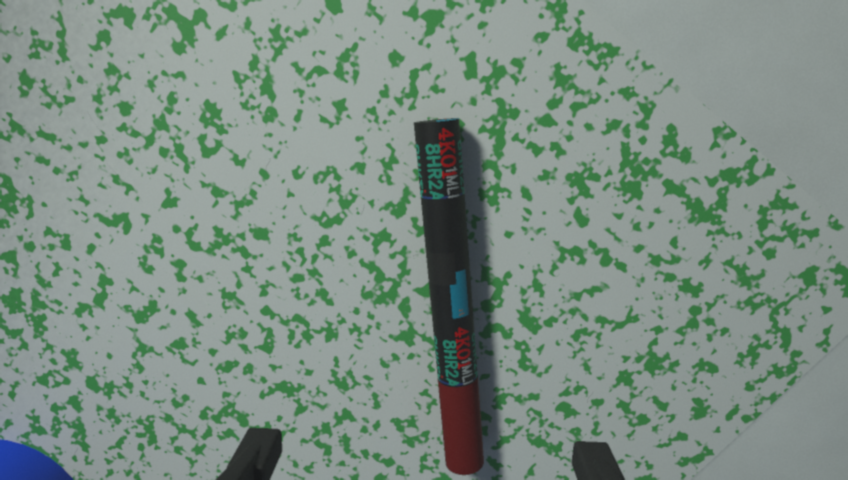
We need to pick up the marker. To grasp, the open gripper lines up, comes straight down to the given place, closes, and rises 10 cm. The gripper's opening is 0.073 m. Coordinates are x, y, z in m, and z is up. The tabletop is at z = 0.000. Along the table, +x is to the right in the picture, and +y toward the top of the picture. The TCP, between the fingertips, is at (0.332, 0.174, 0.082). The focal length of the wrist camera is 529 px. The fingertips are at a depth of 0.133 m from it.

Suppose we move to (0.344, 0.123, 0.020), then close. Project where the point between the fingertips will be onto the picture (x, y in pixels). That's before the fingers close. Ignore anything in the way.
(459, 457)

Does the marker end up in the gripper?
No.

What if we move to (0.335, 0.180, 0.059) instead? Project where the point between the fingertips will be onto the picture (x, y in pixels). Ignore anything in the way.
(436, 378)
